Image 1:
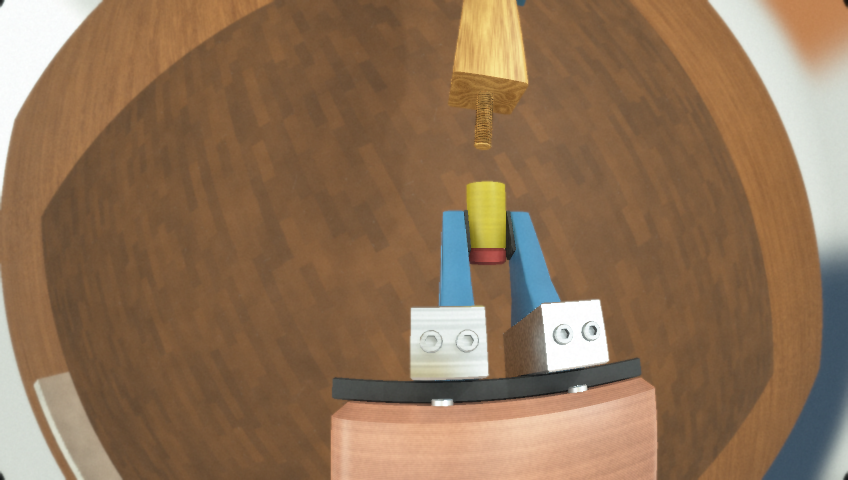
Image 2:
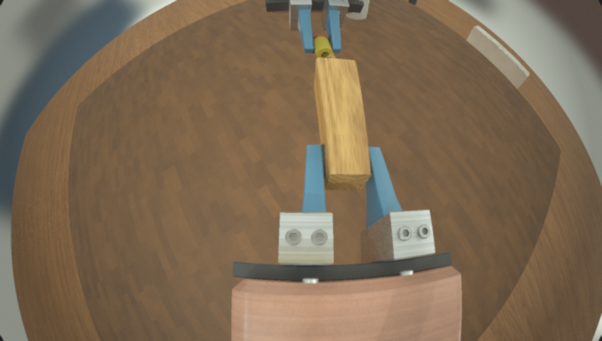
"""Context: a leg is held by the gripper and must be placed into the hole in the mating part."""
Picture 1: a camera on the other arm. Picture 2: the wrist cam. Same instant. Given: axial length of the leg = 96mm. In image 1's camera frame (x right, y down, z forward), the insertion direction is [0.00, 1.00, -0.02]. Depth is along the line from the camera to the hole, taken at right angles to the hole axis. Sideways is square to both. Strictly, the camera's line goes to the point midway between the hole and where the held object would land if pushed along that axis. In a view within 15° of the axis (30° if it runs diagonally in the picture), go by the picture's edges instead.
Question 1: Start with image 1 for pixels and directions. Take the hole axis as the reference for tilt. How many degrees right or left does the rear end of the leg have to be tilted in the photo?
6° left.
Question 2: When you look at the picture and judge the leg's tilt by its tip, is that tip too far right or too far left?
The tip is too far left.
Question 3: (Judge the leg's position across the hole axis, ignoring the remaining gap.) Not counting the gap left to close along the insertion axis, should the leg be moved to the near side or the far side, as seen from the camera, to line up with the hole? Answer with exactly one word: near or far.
far
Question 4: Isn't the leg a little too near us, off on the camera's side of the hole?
Yes
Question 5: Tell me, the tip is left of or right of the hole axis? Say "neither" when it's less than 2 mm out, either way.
neither
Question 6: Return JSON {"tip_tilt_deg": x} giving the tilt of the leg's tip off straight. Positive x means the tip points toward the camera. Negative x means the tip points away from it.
{"tip_tilt_deg": 3}
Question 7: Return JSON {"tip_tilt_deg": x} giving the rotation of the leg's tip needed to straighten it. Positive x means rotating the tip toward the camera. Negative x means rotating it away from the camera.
{"tip_tilt_deg": -3}
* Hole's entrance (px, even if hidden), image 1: (485, 185)
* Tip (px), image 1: (482, 147)
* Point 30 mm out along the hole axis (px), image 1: (482, 106)
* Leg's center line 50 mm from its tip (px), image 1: (486, 34)
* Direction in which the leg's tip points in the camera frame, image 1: [-0.11, 0.99, -0.04]
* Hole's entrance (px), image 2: (325, 55)
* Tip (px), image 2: (331, 57)
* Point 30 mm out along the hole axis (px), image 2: (333, 78)
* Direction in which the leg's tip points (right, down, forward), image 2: [0.01, -0.89, 0.45]
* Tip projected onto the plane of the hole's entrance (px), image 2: (328, 49)
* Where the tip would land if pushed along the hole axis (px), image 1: (483, 182)
